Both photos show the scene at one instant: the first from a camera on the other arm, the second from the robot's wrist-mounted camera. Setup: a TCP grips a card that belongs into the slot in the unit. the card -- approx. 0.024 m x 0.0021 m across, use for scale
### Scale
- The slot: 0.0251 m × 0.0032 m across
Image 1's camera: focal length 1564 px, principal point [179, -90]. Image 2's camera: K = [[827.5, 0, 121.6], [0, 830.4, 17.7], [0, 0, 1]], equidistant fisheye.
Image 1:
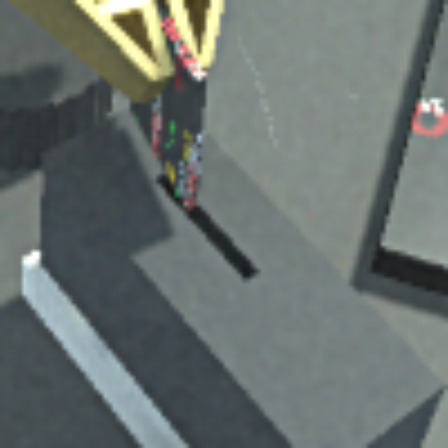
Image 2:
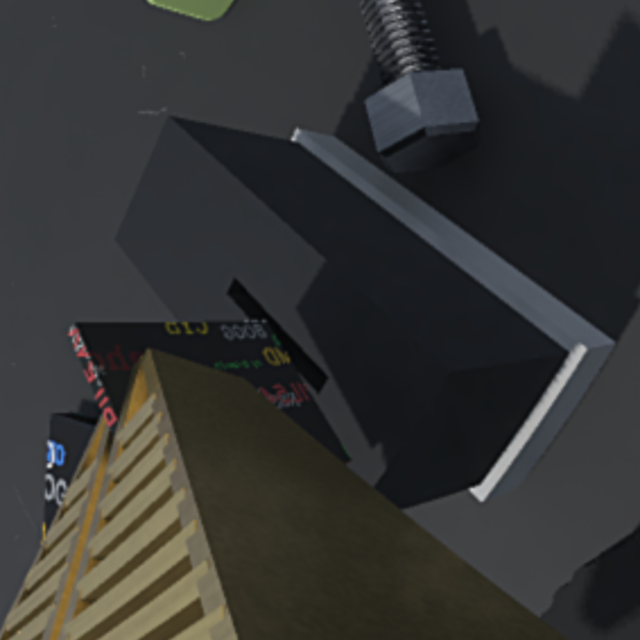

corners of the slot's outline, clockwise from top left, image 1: [153, 179], [168, 170], [260, 272], [245, 281]
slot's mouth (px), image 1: [205, 224]
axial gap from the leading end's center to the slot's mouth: 0.0044 m
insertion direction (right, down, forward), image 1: [-0.09, 0.72, 0.69]
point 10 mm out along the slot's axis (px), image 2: [222, 333]
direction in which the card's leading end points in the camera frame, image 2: [0.80, 0.22, 0.56]
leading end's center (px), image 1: [162, 157]
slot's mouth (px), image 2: [274, 332]
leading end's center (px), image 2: [303, 391]
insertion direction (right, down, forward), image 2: [0.83, 0.23, 0.51]
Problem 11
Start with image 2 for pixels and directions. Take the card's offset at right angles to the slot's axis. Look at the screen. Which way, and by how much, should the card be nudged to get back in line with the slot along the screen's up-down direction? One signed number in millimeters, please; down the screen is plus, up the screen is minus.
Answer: -8.6 mm
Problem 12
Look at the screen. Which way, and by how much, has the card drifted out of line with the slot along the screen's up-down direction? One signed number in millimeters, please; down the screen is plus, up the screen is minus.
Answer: +8.6 mm
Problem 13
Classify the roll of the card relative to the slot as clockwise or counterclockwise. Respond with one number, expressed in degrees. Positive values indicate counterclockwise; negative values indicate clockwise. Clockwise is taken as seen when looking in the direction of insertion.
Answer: -14
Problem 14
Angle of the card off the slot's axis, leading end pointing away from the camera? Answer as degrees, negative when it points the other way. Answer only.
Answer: 3
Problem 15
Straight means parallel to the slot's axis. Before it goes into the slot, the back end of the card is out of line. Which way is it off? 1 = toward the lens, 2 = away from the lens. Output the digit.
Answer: 1
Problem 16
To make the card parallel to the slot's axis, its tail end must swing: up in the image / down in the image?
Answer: up
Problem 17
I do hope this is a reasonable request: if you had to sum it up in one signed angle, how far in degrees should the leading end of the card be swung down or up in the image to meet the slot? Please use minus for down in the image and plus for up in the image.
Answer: -2°
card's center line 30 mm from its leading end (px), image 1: [169, 35]
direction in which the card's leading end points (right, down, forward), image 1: [-0.04, 0.75, 0.66]
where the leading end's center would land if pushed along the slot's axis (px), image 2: [325, 389]
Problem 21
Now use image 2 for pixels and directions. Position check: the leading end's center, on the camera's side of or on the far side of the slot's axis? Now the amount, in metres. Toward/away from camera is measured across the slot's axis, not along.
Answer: camera's side, 0.0099 m
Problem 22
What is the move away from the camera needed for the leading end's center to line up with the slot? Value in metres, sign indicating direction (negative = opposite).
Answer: 0.0099
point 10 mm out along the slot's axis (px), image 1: [211, 189]
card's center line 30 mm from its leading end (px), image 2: [122, 411]
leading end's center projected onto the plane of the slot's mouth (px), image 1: [160, 172]
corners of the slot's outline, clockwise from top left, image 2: [234, 276], [329, 377], [318, 394], [226, 293]
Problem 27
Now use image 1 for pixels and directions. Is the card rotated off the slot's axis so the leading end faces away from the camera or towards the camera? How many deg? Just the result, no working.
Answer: towards, 2°
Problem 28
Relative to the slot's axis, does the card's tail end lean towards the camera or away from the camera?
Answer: away
